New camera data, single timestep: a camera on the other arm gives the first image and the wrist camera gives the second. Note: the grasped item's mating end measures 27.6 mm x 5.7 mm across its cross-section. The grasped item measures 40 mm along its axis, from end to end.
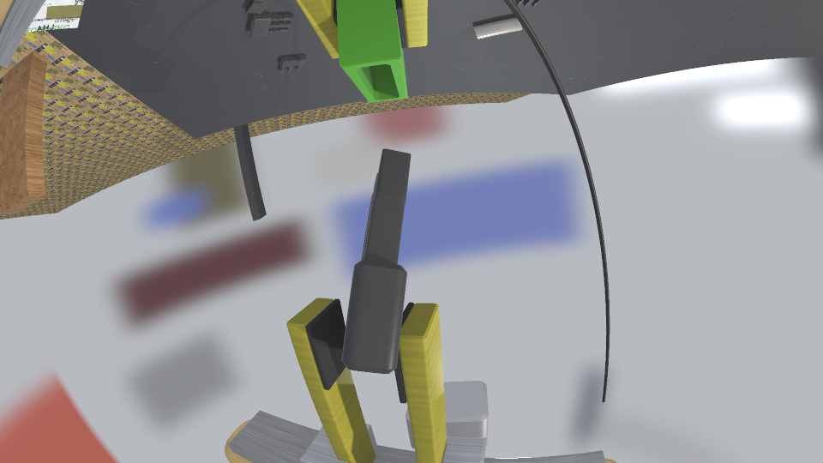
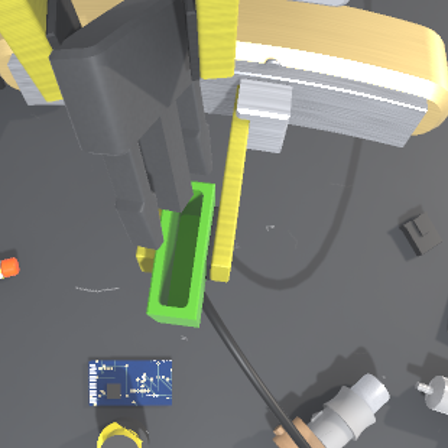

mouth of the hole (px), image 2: (180, 246)
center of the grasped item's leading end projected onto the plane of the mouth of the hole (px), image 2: (182, 233)
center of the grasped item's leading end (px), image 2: (174, 203)
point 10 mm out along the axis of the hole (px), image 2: (178, 235)
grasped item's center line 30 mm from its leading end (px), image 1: (369, 312)
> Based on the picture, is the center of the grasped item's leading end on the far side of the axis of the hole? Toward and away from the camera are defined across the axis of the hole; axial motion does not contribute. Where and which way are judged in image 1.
no
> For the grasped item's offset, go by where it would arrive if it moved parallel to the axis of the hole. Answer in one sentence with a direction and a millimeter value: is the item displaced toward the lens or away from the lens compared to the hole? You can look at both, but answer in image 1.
It is displaced 3.1 mm toward the lens.
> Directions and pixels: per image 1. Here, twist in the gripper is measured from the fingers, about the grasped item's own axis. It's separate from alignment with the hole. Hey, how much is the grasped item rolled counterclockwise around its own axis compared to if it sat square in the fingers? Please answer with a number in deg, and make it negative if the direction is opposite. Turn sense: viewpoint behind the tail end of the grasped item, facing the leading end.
-27.9
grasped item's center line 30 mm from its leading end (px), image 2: (142, 62)
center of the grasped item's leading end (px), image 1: (388, 179)
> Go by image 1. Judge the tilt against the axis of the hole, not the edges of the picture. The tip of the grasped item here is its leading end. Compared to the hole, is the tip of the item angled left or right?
Right.
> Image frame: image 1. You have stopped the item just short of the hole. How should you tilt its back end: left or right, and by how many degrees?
Right, 13.2°
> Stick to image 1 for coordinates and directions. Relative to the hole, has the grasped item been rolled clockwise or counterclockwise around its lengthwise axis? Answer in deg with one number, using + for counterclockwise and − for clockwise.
-13.8
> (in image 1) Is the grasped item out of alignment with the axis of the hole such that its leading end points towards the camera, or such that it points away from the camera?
away
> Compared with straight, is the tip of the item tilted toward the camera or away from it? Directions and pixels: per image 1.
The tip is tilted 29.5° away from the camera.
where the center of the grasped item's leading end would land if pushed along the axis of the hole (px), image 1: (378, 82)
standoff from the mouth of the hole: 23.2 mm
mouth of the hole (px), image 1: (381, 85)
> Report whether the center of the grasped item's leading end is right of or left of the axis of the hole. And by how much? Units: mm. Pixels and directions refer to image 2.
right, 0.2 mm
